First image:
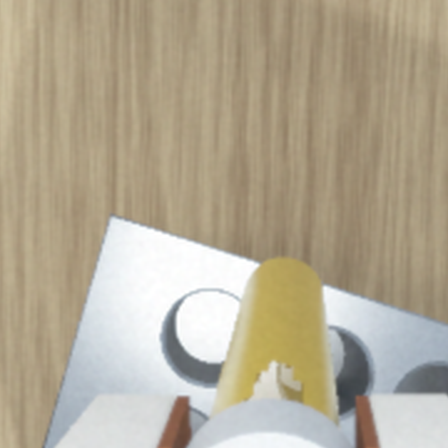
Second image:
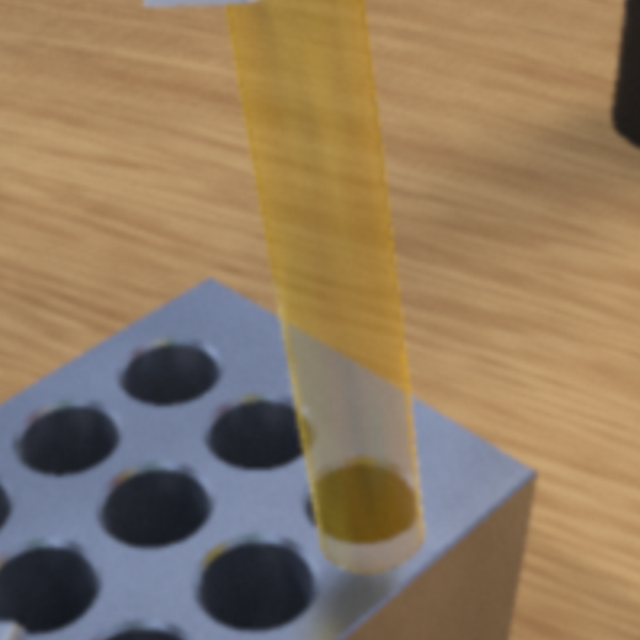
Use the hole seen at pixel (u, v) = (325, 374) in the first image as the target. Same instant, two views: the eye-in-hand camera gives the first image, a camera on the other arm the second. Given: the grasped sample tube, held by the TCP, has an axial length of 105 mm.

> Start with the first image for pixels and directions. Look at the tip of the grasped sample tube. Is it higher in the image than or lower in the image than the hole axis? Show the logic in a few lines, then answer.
Leading end at [283, 297], hole at [325, 374]
Gap along the axis ≈ 7.2 mm
Pushed straight in, it lands at [281, 296]
Its miss has a component of 78.3 px up in the image
Scale that way ≈ 5.34 px/mm
Offset = 78.3 / 5.34 = 14.7 mm
Answer: Higher

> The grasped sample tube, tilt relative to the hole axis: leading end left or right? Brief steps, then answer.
Leading end at [283, 297]
50 mm back along its center line: [278, 368]
If it were straight, that would be at [302, 307]
The difference has a component of 23.8 px left
At about 7.41 px/mm, that's 23.8 / 7.41 = 3.2 mm
Its tail end leans asin(3.2 / 50) = 4° that way, so its leading end points right
Answer: Right

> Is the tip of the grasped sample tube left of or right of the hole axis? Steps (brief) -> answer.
Leading end at [283, 297], hole at [325, 374]
Gap along the axis ≈ 7.2 mm
Pushed straight in, it lands at [281, 296]
Its miss has a component of 44.2 px left
Scale that way ≈ 5.31 px/mm
Offset = 44.2 / 5.31 = 8.3 mm
Answer: Left

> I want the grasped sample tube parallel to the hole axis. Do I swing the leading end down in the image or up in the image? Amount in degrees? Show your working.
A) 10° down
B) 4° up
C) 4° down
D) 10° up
Leading end at [283, 297]
50 mm back along its center line: [278, 368]
If it were straight, that would be at [302, 307]
The difference has a component of 61.8 px down in the image
At about 7.45 px/mm, that's 61.8 / 7.45 = 8.3 mm
Its tail end leans asin(8.3 / 50) = 10° that way, so its leading end points up in the image
Answer: A
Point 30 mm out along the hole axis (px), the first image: [342, 392]
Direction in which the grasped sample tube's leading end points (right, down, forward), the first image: [0.00, -0.33, 0.95]
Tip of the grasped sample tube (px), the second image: [372, 542]
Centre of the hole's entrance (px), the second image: [256, 581]
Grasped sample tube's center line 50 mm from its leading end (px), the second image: [327, 221]
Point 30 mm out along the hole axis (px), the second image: [244, 430]
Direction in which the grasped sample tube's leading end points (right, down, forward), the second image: [0.13, 0.75, 0.64]
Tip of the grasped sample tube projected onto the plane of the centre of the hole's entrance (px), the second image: [371, 574]
